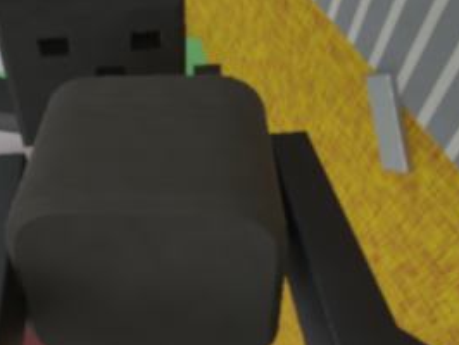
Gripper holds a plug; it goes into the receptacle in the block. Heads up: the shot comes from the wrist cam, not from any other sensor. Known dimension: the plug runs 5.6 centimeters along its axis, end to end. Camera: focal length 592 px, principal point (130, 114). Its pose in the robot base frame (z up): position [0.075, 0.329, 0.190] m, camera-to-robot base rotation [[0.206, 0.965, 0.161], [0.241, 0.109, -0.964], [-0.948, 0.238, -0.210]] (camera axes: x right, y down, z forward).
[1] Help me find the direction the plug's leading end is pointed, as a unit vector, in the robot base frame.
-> [-0.41, -0.83, -0.39]
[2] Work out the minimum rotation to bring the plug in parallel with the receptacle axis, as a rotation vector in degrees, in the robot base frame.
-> [-4, 4, -4]
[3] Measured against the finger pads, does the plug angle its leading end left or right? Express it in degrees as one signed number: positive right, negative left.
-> 6
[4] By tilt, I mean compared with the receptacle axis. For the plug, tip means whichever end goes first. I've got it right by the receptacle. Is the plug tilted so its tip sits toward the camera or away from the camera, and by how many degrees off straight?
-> Tip away from the camera, 4°
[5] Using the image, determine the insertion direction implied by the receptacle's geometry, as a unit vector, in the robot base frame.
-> [-0.49, -0.82, -0.30]
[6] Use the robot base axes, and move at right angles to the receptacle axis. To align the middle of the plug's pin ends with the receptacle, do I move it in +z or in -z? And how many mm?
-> +z, 12.9 mm
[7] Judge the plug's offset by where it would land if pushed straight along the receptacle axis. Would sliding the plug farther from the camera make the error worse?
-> Yes
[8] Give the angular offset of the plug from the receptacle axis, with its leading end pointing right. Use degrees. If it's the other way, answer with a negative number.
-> 5
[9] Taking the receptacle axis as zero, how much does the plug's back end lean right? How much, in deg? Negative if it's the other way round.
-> -5
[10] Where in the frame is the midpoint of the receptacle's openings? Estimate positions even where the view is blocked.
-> (104, 76)
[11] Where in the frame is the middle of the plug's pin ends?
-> (160, 105)
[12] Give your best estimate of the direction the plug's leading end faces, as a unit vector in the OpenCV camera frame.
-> [0.08, -0.57, 0.81]
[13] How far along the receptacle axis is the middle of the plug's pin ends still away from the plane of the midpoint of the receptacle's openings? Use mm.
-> 8.9 mm
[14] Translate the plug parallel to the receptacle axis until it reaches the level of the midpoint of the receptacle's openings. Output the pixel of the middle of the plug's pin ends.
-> (158, 83)
